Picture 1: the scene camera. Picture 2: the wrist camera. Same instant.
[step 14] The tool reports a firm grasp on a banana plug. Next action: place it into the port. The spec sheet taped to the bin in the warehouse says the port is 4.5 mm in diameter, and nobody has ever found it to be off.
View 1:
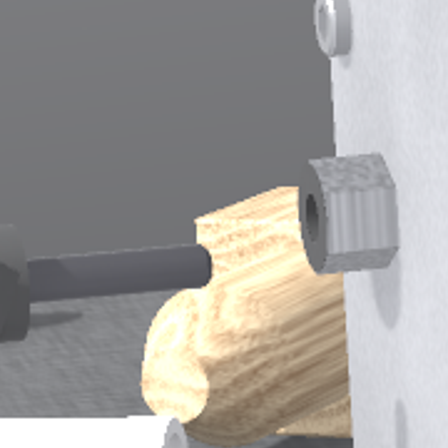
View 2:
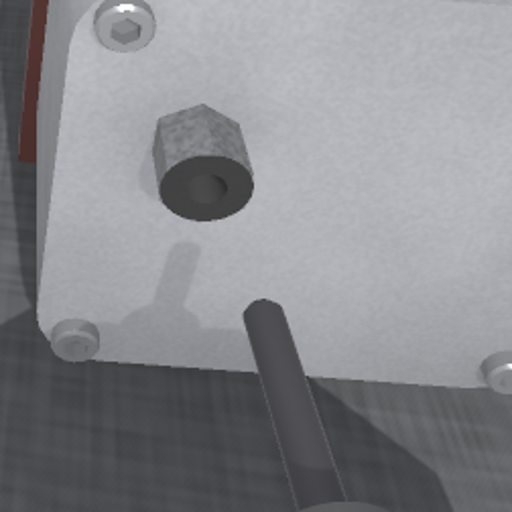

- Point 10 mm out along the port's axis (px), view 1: [206, 228]
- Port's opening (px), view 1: [312, 217]
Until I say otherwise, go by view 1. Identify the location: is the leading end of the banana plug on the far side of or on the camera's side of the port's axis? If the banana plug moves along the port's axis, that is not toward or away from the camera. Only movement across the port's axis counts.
Camera's side
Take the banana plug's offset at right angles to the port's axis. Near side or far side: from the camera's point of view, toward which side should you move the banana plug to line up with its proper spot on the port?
Far side
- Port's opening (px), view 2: [206, 188]
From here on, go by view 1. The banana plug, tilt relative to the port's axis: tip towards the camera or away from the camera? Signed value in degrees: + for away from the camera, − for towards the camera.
3
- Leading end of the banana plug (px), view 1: [208, 265]
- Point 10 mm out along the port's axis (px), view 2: [226, 278]
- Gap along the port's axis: 10.9 mm
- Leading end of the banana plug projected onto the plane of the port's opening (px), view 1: [325, 253]
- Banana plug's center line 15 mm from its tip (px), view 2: [318, 493]
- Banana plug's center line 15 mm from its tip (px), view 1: [48, 279]
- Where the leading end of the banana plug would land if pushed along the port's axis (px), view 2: [235, 208]
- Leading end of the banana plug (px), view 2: [261, 308]
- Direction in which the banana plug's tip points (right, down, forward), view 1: [0.98, -0.09, 0.18]
